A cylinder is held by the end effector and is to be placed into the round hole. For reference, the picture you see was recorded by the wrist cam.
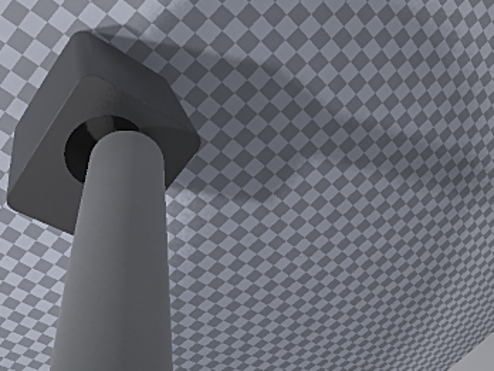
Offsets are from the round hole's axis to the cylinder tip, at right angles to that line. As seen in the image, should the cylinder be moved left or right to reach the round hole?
Left
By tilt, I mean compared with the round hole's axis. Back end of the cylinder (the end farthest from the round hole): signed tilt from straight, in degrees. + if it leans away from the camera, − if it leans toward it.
-3°
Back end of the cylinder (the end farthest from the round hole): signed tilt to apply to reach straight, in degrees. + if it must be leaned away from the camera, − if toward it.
3°
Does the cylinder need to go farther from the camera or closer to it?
Closer to the camera, by 2.1 mm.
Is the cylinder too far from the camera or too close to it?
Too far from the camera, by 2.1 mm.
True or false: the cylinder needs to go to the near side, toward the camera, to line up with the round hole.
True
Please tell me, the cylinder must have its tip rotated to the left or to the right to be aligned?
To the left.
